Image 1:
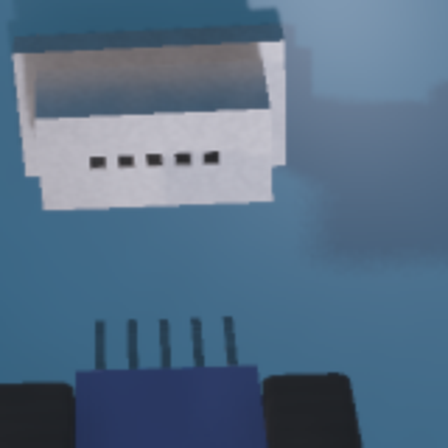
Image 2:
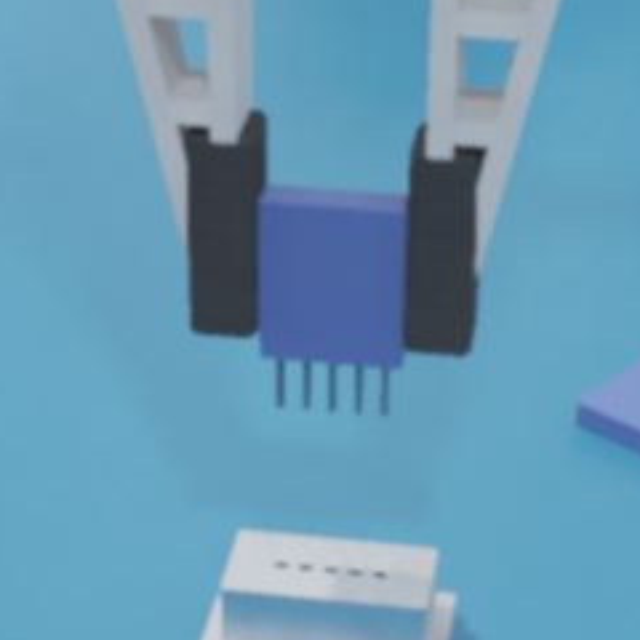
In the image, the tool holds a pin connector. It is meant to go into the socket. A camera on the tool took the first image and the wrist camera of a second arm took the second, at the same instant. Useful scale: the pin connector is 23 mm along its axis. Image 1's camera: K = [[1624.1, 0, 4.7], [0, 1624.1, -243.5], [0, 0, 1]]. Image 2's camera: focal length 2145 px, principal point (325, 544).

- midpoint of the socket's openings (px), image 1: (154, 160)
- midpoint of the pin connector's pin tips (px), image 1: (163, 322)
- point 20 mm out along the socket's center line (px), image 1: (165, 333)
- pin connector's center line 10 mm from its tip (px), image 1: (169, 426)
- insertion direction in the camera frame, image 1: [0.04, -0.46, 0.89]
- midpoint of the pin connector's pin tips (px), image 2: (332, 409)
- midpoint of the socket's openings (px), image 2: (330, 568)
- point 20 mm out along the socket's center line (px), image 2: (333, 398)
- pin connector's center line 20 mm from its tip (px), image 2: (335, 222)
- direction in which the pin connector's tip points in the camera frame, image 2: [-0.01, 0.83, 0.56]
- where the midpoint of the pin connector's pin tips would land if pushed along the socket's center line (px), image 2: (329, 568)
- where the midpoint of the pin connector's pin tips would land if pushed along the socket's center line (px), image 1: (153, 161)

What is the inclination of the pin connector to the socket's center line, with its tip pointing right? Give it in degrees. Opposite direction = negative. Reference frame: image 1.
0
